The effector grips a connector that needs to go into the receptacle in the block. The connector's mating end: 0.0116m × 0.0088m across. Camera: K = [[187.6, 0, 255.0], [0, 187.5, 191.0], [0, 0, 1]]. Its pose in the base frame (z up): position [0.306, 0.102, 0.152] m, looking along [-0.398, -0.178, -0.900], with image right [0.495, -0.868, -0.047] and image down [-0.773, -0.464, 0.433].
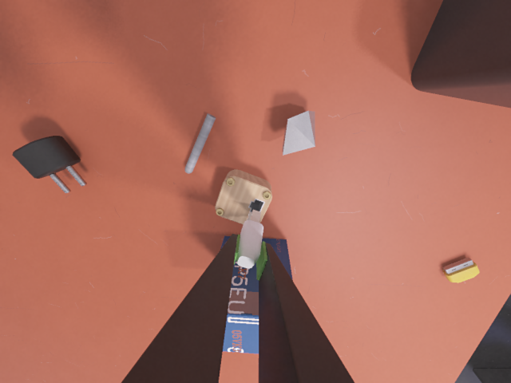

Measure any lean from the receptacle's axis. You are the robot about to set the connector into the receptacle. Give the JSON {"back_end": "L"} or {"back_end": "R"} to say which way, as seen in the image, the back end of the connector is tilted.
{"back_end": "L"}

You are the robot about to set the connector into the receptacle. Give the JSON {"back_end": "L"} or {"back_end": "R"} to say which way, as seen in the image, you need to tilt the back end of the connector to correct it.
{"back_end": "R"}

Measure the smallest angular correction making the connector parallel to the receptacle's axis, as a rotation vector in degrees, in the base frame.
[2, 5, 0]

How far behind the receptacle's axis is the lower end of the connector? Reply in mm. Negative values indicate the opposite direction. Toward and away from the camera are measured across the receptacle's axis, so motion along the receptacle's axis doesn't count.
4.5

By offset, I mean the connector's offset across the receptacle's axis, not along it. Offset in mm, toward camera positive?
-4.5 mm

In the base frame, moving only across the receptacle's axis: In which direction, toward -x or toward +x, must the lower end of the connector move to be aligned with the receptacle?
+x

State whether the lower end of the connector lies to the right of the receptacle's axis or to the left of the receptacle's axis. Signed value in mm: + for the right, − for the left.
-1.1

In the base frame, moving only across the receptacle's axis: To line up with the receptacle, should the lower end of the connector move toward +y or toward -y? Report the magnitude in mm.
+y, 1.0 mm

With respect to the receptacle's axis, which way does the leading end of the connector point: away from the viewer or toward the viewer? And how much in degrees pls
toward, 3.8 degrees

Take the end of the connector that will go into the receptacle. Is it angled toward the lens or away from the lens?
Toward the lens

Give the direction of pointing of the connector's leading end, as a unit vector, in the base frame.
[0.09, -0.03, -1.00]

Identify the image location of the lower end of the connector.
(255, 216)

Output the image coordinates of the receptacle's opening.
(257, 206)

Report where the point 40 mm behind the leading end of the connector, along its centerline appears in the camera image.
(247, 254)

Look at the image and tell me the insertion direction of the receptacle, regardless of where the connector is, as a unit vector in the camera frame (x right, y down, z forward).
[0.05, -0.43, 0.90]

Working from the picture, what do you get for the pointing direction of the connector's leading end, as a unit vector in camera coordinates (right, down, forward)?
[0.12, -0.48, 0.87]

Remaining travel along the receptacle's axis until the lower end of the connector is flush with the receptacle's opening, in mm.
7.5 mm

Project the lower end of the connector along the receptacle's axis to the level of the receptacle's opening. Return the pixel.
(255, 211)
